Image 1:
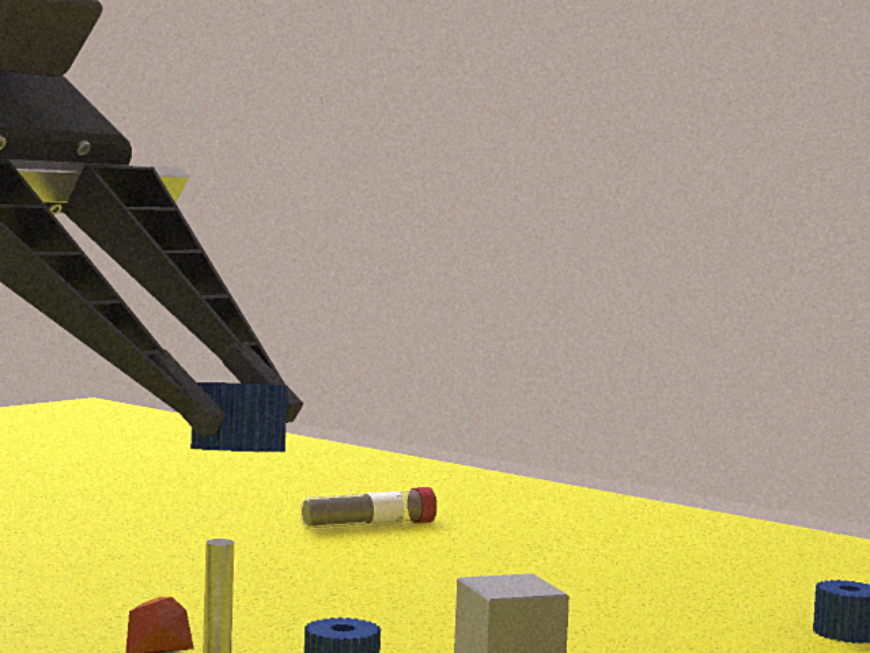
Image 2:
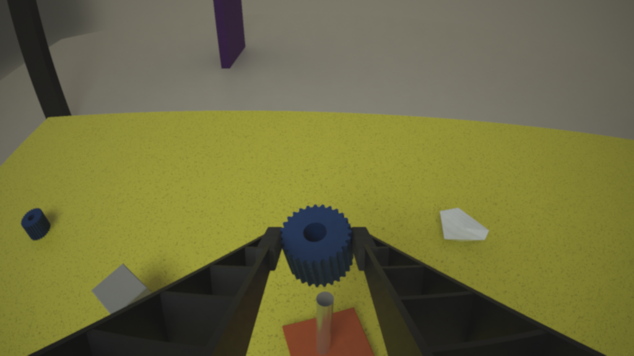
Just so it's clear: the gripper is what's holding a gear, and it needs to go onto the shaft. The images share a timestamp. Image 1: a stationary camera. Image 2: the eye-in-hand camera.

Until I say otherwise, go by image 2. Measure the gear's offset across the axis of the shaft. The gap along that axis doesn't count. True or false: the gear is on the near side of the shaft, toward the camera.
False

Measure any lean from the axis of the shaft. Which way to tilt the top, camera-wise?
Away from the camera.

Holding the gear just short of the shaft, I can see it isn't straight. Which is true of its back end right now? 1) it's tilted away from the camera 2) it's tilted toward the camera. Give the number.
2

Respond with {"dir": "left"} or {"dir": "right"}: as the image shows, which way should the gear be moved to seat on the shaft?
{"dir": "right"}

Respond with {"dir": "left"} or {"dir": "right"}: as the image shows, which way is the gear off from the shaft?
{"dir": "left"}

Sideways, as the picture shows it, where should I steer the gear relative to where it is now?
Further right

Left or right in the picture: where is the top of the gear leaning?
Left
